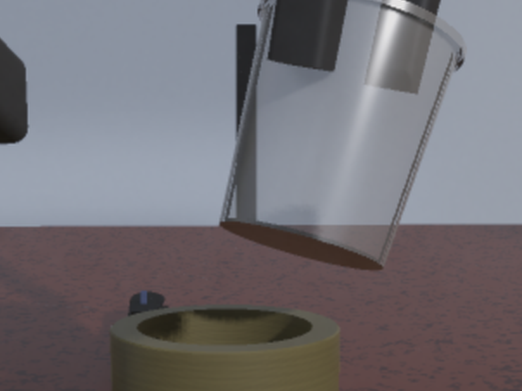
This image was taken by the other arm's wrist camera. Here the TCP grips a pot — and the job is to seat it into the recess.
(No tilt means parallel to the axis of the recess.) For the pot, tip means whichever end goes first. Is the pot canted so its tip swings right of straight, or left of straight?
Left

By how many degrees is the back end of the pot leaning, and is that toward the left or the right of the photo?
16°, toward the right.

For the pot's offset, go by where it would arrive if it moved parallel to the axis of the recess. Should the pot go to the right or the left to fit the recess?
It should go to the left.

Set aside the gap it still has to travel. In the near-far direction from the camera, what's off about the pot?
It's too near the camera.

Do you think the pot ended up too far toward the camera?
Yes

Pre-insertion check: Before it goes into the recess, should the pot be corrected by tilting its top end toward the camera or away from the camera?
Its top end should be tilted 14° toward the camera.
